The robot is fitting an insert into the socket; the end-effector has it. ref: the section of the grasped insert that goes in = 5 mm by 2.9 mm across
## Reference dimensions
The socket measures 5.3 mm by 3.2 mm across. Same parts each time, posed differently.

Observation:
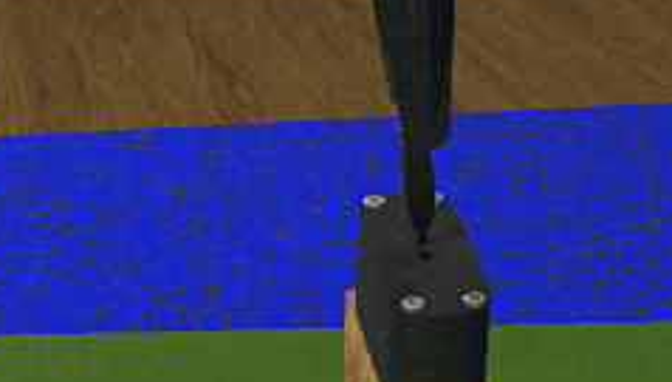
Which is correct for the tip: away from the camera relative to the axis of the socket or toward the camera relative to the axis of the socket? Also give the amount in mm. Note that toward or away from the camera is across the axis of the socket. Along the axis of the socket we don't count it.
3.8 mm away
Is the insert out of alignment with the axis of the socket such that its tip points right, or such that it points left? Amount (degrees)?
4.7 degrees right
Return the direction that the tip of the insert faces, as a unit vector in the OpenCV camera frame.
[-0.04, 0.66, 0.75]

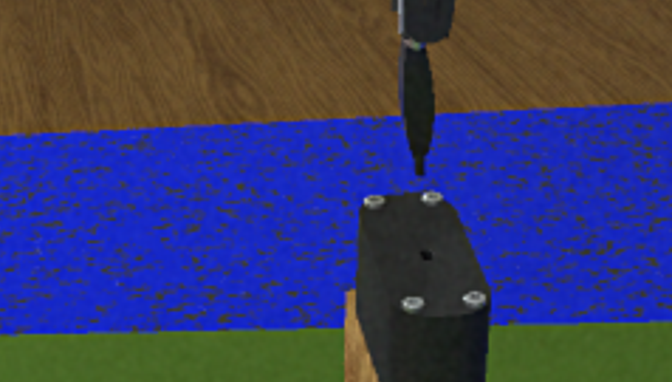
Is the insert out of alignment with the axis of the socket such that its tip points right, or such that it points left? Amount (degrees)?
4.2 degrees right
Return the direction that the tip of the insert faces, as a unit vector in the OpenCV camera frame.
[-0.04, 0.79, 0.62]

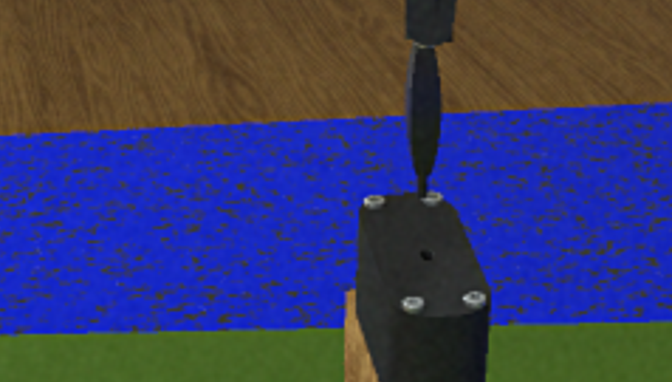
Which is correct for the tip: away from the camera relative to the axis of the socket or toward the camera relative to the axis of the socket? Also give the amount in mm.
6.5 mm toward
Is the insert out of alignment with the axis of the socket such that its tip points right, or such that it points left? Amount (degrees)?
1.9 degrees right
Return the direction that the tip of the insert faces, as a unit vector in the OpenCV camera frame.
[-0.06, 0.91, 0.42]

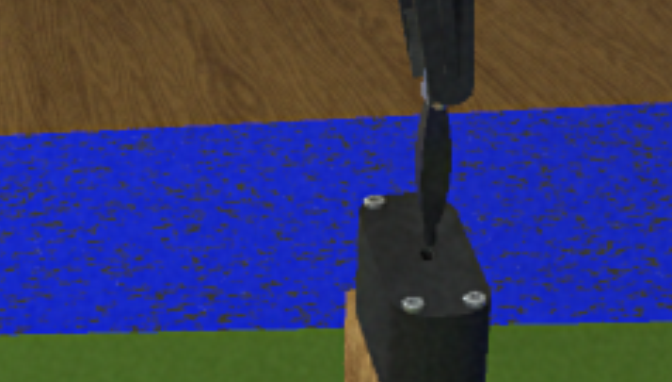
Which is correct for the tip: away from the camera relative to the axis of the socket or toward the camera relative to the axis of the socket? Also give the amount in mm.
4.1 mm away
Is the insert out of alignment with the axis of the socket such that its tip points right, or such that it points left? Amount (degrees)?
0.3 degrees right
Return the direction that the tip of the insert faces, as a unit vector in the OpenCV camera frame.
[-0.10, 0.87, 0.48]

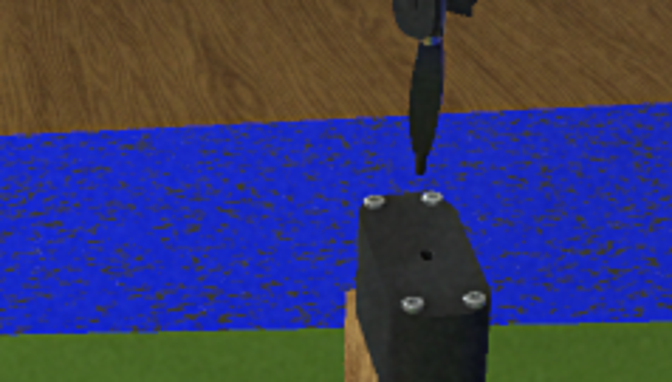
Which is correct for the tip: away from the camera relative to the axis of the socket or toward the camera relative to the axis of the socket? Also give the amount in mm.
0.6 mm toward
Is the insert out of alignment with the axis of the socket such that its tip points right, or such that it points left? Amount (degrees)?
1.5 degrees left
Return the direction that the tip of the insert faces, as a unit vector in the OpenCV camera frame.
[-0.14, 0.80, 0.59]

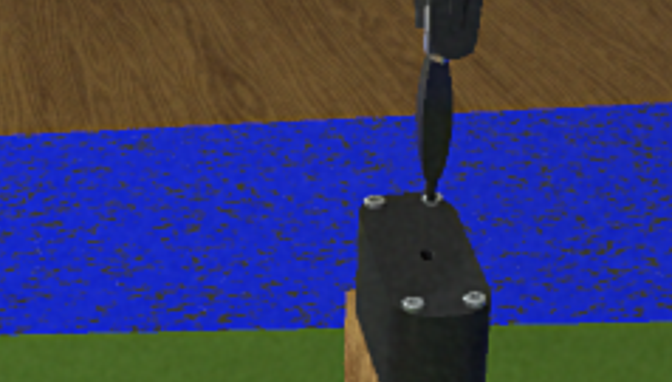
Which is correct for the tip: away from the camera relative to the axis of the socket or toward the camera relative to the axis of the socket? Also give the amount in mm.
0.0 mm
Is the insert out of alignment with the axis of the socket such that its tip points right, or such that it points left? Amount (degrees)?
0.0 degrees
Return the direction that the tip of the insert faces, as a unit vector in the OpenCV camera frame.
[-0.10, 0.86, 0.50]
